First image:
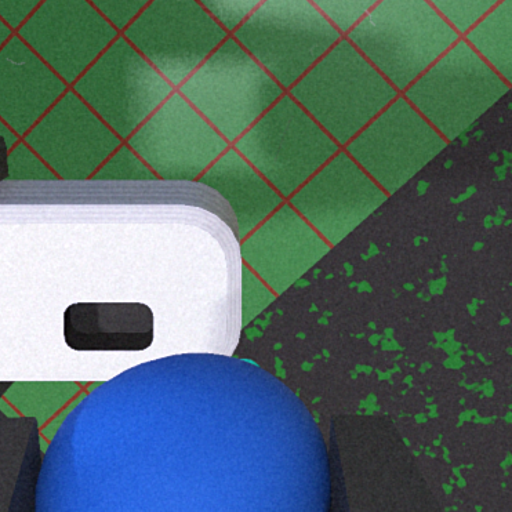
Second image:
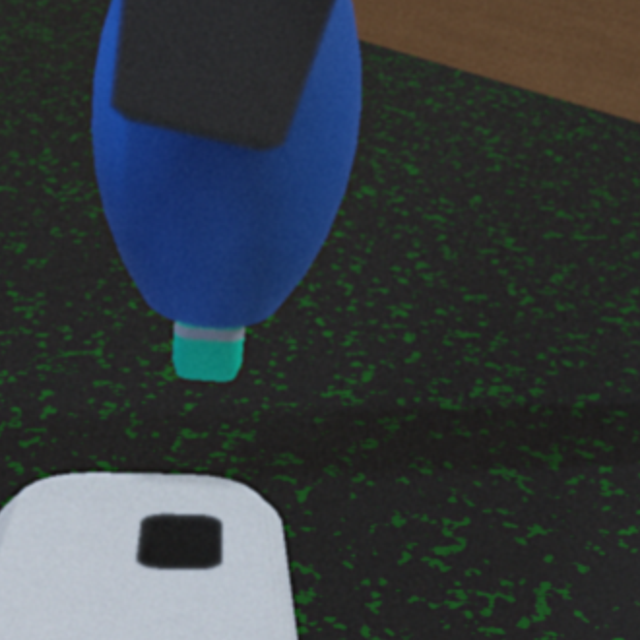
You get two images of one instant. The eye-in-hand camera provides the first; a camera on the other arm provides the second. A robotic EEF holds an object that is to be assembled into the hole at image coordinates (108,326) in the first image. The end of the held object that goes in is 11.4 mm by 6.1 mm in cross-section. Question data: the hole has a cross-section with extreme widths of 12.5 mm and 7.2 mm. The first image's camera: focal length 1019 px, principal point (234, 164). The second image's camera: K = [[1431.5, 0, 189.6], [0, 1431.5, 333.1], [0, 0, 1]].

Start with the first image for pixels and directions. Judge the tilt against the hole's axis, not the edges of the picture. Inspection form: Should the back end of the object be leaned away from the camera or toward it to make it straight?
The back end should be leaned 4° toward the camera.
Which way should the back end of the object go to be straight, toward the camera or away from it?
Toward the camera, by 4°.
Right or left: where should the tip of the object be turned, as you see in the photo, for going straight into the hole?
left
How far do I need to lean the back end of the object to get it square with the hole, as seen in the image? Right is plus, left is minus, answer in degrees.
8°
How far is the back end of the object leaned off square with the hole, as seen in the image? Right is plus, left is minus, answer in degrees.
-8°
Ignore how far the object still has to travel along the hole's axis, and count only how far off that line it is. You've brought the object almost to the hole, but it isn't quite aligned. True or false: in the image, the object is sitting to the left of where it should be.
False
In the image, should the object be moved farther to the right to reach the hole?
No
